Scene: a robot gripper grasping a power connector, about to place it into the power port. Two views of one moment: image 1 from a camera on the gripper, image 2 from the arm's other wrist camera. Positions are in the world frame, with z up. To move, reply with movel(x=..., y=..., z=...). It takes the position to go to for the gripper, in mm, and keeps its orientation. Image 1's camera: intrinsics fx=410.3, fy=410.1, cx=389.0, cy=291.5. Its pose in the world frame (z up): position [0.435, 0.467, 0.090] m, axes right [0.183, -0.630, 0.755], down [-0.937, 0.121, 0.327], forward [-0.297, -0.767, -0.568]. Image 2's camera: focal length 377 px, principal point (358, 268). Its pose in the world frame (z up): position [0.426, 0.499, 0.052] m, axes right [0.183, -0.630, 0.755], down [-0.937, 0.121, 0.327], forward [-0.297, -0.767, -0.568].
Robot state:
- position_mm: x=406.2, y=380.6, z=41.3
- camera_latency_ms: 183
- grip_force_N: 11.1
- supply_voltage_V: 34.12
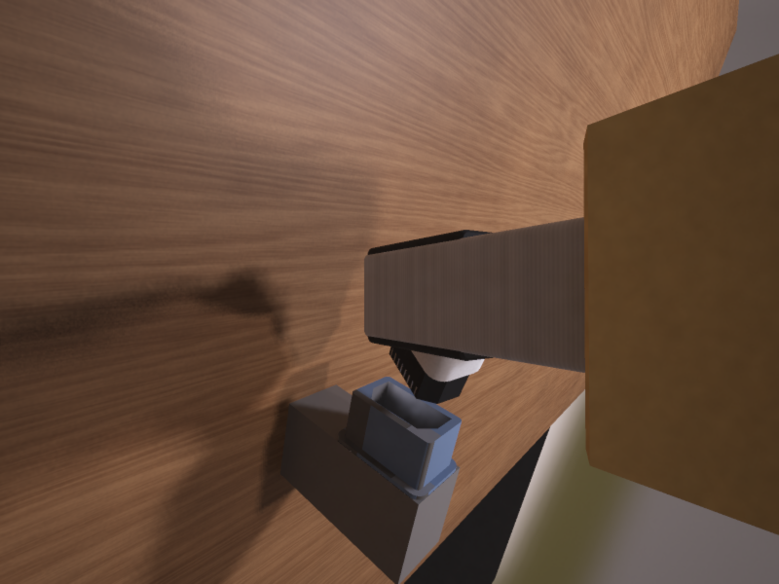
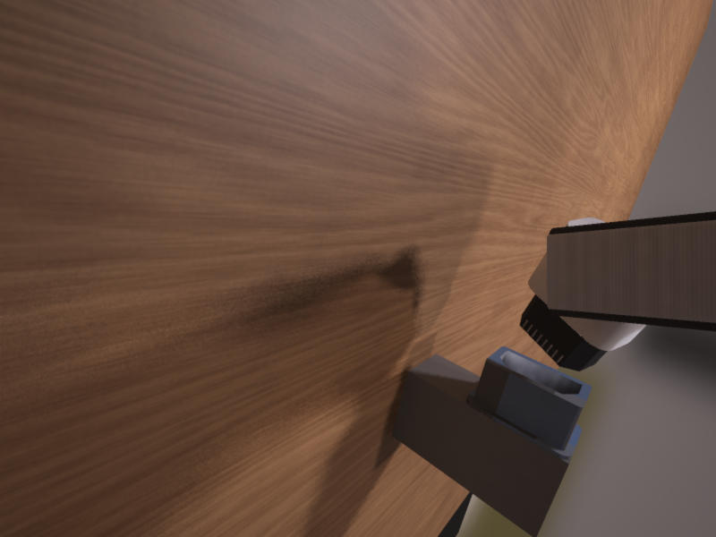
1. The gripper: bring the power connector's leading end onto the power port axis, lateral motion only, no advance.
movel(x=406.2, y=383.9, z=41.5)
